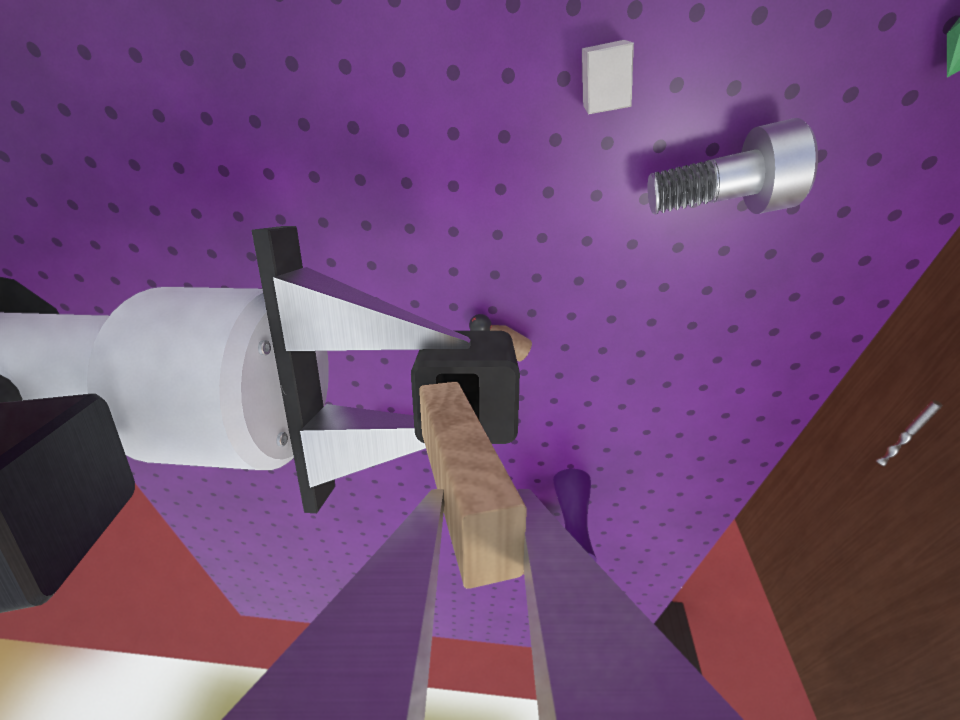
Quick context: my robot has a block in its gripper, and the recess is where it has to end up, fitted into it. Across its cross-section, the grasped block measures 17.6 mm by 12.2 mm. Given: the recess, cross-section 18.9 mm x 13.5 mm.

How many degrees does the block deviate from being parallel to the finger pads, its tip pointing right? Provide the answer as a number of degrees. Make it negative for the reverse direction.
-15
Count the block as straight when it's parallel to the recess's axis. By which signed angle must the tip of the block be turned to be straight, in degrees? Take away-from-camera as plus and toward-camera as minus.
-2°
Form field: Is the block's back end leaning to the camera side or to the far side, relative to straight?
The back end leans 2° to the camera side.
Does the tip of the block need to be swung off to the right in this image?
Yes.
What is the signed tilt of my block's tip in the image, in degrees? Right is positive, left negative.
-15°
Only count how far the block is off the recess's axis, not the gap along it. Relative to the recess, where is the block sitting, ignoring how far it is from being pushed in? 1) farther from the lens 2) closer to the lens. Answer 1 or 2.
1
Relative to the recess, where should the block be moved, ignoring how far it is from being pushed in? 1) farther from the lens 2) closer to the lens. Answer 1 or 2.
2
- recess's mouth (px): (458, 401)
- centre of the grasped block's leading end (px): (440, 409)
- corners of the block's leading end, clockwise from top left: (419, 385), (458, 381), (460, 431), (422, 436)
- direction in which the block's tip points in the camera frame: [-0.26, -0.34, 0.90]
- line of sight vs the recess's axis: 27°
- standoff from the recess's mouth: 4 mm
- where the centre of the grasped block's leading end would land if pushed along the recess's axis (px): (441, 403)
